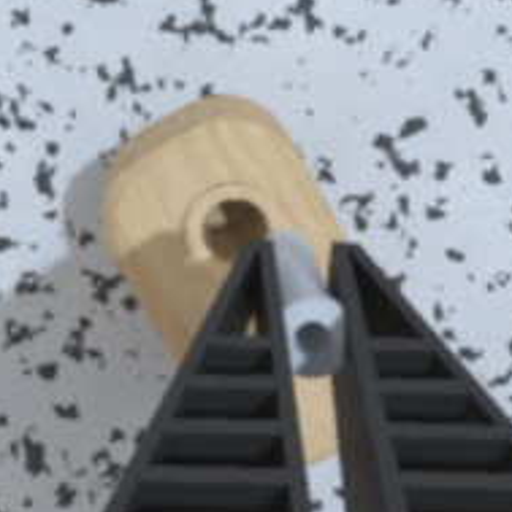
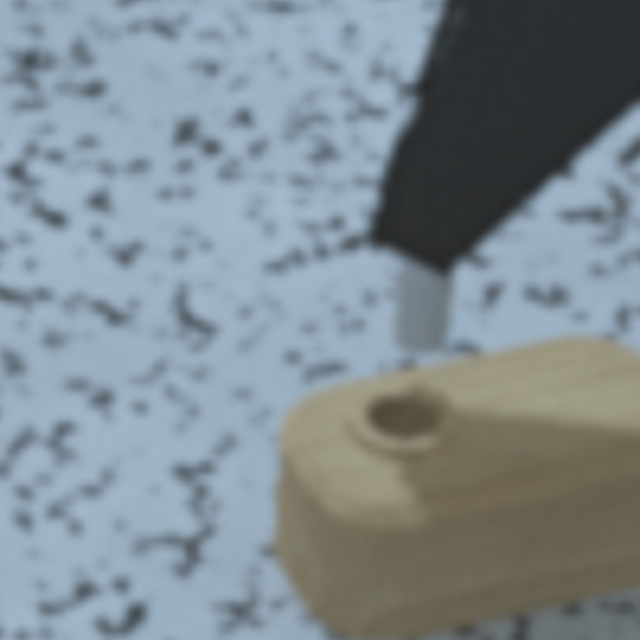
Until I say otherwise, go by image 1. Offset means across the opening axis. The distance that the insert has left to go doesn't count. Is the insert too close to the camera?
No.
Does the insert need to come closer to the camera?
Yes.
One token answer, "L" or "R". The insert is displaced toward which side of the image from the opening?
R
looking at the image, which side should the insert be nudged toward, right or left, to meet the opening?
left
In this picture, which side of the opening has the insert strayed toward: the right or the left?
It has strayed toward the right.
